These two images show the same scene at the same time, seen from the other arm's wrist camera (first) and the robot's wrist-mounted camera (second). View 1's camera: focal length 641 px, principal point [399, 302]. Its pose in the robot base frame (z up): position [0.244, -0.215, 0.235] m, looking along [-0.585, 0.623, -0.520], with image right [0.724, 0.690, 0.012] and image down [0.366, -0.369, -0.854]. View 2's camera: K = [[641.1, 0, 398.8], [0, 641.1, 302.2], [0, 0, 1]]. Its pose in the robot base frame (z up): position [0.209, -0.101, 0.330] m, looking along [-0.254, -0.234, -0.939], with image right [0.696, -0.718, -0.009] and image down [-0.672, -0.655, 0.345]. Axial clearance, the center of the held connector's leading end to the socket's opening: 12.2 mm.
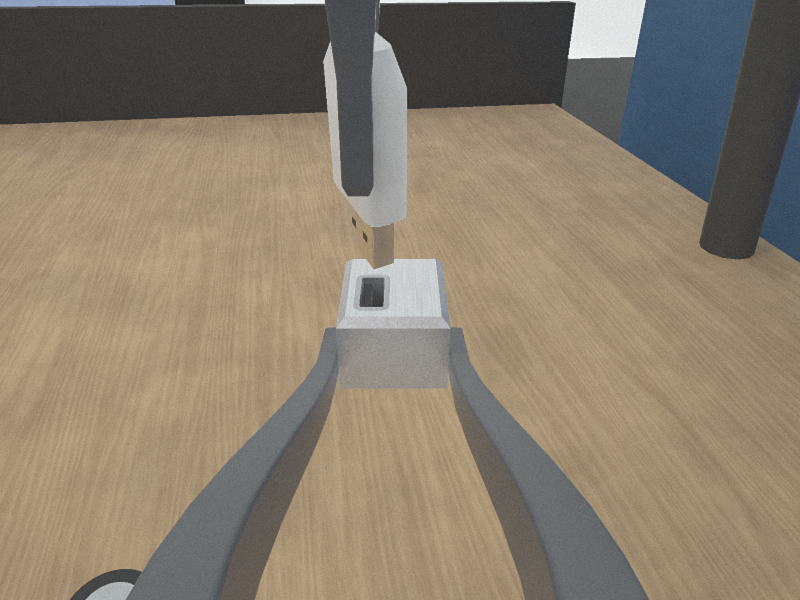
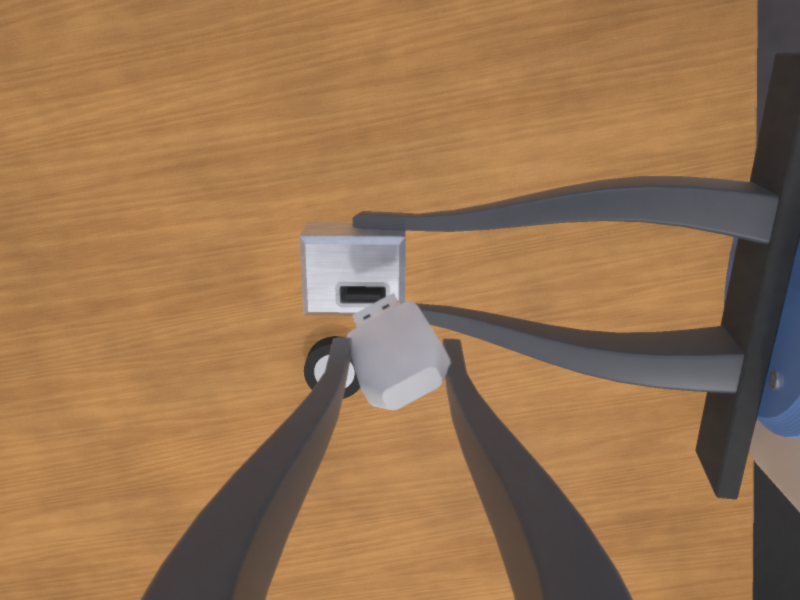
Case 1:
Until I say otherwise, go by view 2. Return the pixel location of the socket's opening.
[362, 294]
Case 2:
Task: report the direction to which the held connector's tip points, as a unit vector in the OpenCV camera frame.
[-0.20, -0.35, 0.91]
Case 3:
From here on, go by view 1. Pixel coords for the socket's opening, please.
[372, 291]
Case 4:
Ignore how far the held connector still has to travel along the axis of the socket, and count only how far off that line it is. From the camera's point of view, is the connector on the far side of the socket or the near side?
The near side
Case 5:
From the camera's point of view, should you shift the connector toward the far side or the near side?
The far side
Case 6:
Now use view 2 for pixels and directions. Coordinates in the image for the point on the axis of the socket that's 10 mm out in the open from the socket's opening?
[360, 308]
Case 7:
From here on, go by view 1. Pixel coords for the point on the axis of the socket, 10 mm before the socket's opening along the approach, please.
[371, 249]
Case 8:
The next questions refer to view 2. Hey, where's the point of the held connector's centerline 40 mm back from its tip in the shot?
[410, 384]
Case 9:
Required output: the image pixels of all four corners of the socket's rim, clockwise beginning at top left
[339, 285], [385, 286], [385, 303], [340, 303]
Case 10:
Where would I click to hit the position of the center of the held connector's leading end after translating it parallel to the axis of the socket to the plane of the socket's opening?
[378, 294]
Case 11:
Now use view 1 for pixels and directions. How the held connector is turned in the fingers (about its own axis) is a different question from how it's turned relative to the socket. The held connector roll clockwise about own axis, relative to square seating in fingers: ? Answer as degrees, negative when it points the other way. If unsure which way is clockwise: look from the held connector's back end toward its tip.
-26
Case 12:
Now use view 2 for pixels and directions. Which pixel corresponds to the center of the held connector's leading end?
[376, 310]
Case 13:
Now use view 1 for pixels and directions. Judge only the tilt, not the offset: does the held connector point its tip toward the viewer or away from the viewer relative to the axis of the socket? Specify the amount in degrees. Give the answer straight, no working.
away, 12 deg
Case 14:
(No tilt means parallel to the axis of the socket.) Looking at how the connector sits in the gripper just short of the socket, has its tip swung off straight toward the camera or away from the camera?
Its tip has swung 12° away from the camera.
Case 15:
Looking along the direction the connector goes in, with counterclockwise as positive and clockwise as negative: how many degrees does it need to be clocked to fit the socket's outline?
-26°
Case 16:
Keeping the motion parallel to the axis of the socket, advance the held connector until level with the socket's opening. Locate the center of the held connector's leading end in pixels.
[372, 302]
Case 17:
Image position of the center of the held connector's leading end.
[371, 249]
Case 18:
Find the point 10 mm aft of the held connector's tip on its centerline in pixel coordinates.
[369, 207]
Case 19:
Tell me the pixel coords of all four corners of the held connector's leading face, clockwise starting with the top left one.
[349, 236], [369, 230], [394, 263], [373, 270]
